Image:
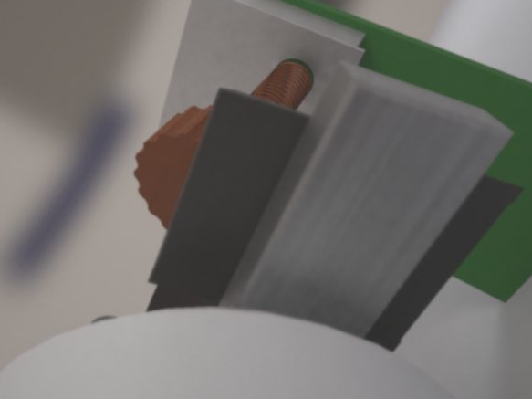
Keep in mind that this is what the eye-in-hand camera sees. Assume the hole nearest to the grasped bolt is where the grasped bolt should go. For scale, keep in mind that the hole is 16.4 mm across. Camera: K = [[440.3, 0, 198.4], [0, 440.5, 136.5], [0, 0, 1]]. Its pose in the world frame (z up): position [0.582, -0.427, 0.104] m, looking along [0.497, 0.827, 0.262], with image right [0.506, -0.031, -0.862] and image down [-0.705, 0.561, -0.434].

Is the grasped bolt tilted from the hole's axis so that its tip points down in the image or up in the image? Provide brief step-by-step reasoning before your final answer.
Tip at (291, 80)
10 mm back along its center line: (282, 91)
If it were straight, that would be at (284, 87)
The difference has a component of 4.5 px down in the image
At about 2.68 px/mm, that's 4.5 / 2.68 = 1.7 mm
Its tail end leans asin(1.7 / 10) = 10° that way, so its tip points up in the image
Final answer: up

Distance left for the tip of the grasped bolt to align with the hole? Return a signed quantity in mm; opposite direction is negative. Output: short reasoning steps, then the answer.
Tip at (291, 80), hole at (292, 79)
Gap along the axis ≈ 5.0 mm
Pushed straight in, it lands at (295, 77)
Its miss has a component of 2.2 px right
Scale that way ≈ 2.57 px/mm
Offset = 2.2 / 2.57 = 0.9 mm
Final answer: 0.9

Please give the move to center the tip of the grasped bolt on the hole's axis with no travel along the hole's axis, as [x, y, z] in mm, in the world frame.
[-0.5, 1.0, 0.5]

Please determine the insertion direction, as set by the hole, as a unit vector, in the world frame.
[0.89, 0.46, 0.00]

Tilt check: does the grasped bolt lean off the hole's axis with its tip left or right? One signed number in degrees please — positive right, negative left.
4

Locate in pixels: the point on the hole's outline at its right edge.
(313, 82)

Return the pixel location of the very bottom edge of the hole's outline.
(290, 99)

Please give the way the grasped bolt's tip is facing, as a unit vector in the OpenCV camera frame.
[0.49, -0.50, 0.71]

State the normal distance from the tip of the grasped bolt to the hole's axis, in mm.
1.3
